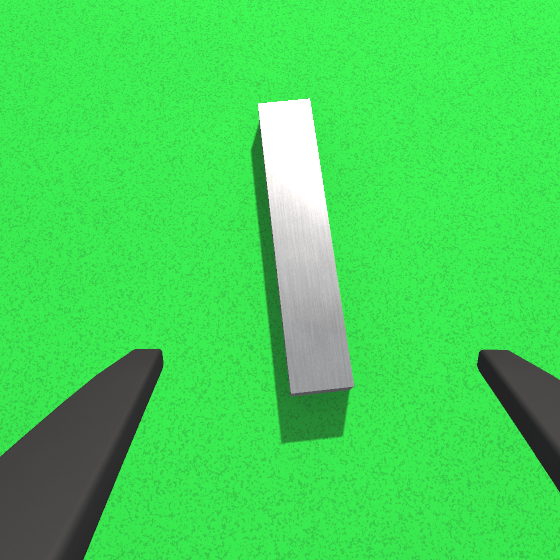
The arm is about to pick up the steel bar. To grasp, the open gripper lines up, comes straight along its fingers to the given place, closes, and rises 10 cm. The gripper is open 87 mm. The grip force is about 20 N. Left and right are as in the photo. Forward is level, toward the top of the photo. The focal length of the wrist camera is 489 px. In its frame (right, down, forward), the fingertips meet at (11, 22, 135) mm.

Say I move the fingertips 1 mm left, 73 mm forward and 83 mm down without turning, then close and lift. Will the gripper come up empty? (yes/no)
no

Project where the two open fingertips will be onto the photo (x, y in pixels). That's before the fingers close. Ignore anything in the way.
(211, 235) and (391, 235)

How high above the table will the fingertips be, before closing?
6 mm
